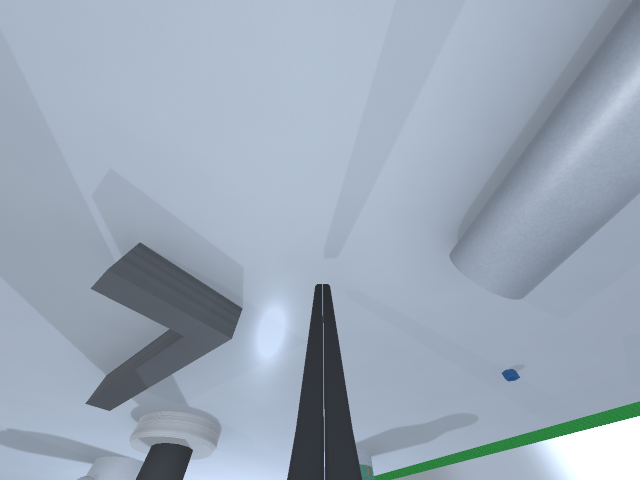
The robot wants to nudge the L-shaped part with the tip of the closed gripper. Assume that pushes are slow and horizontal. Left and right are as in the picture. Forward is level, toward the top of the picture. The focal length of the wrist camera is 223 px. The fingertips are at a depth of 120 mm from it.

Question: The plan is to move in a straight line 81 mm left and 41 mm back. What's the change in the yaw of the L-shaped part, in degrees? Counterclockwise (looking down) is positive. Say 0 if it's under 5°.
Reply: 0
